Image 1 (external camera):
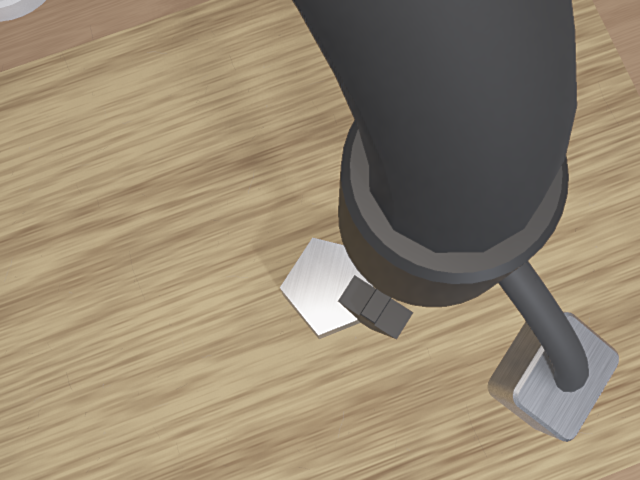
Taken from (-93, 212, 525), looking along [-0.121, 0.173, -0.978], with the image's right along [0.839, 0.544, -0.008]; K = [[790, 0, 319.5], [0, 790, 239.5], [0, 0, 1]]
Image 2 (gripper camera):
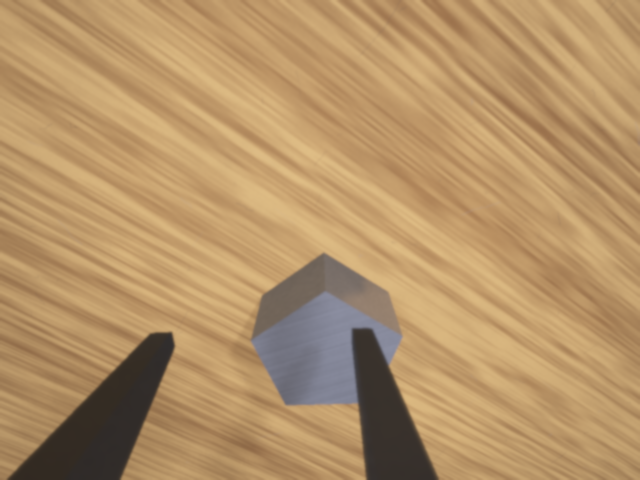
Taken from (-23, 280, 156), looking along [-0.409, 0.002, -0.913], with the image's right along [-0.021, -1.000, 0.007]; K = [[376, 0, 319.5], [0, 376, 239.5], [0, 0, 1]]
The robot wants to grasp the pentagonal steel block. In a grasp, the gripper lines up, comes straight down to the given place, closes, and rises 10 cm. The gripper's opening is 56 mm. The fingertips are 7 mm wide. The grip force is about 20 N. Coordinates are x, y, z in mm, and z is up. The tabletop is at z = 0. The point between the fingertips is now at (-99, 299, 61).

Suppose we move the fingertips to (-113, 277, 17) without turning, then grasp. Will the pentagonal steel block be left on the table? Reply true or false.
true
